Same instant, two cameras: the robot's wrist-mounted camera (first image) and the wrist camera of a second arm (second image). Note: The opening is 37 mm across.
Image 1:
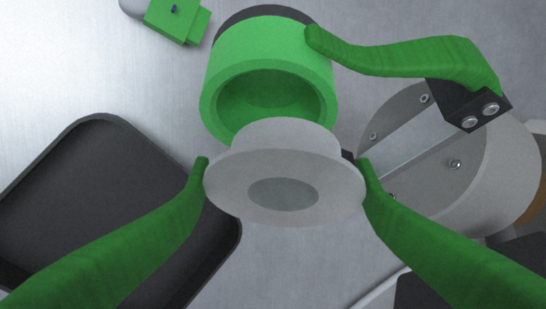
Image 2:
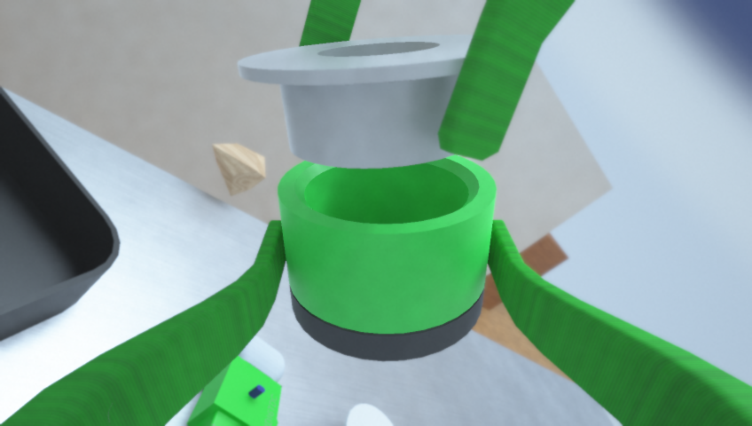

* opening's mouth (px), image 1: (268, 115)
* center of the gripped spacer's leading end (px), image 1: (285, 153)
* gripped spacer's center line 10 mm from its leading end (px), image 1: (283, 178)
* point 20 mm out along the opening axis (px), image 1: (266, 162)
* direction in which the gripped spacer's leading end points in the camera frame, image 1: [0.08, -0.81, 0.58]
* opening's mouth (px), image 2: (386, 180)
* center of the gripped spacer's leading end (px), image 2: (383, 135)
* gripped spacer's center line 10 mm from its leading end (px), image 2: (380, 83)
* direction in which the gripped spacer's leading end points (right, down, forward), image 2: [0.07, 0.90, 0.43]
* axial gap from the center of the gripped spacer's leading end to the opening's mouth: 0.0128 m
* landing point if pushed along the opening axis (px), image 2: (384, 194)
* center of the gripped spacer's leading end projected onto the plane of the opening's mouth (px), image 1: (285, 125)
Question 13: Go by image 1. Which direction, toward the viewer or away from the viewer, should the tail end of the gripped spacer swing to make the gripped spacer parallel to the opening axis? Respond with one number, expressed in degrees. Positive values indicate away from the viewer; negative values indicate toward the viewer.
-1.6
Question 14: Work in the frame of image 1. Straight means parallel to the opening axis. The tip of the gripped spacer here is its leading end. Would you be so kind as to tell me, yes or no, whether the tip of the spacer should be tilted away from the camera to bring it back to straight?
Yes
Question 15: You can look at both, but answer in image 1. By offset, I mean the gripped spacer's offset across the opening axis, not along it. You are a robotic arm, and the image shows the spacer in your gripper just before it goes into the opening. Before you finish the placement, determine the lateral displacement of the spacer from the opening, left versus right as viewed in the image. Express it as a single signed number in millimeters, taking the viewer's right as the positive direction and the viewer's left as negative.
+6.2 mm
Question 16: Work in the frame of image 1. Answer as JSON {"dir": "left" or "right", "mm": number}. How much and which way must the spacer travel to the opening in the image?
{"dir": "left", "mm": 6.2}
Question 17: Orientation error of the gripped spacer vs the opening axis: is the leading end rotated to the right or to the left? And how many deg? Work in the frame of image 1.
3.2° right
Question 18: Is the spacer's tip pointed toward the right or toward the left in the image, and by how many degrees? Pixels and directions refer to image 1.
Toward the right, 3.2°
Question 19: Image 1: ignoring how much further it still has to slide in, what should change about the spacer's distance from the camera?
make it closer
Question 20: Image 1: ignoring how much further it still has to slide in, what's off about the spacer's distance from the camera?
it's too far
